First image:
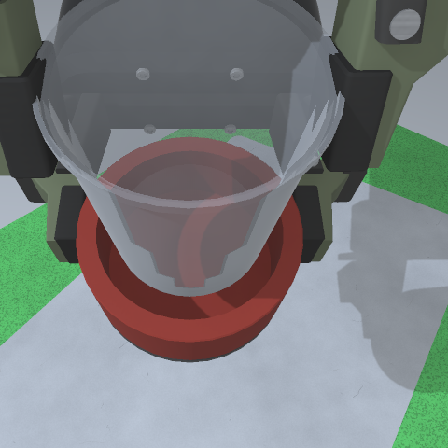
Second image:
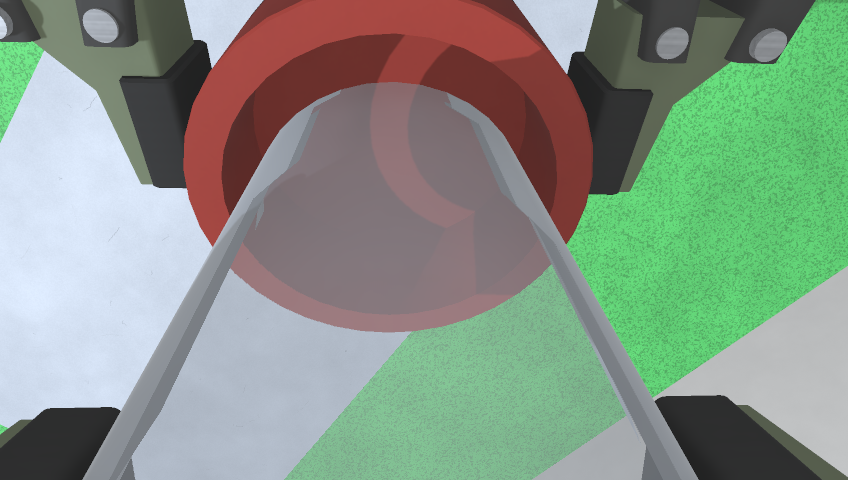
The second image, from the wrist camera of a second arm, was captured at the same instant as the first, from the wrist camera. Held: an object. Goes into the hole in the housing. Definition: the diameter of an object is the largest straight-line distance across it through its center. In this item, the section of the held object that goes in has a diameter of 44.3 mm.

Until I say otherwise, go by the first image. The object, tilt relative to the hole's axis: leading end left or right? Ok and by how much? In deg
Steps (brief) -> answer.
Leading end at [189, 225]
50 mm back along its center line: [189, 116]
If it were straight, that would be at [189, 116]
The difference has a component of 0.0 px left
At about 4.9 px/mm, that's 0.0 / 4.9 = 0.0 mm
Its rear end leans asin(0.0 / 50) = 0° that way
=> 0 deg
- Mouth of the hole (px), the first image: [189, 227]
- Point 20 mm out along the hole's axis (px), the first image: [189, 194]
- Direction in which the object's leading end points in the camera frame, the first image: [-0.01, 0.45, 0.89]
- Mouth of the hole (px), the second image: [391, 203]
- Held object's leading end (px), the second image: [391, 208]
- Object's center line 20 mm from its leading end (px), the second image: [392, 293]
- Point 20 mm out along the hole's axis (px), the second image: [392, 285]
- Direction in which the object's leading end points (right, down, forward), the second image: [-0.03, -0.63, 0.77]
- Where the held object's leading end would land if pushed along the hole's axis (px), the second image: [391, 203]
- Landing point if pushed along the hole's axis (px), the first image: [189, 227]
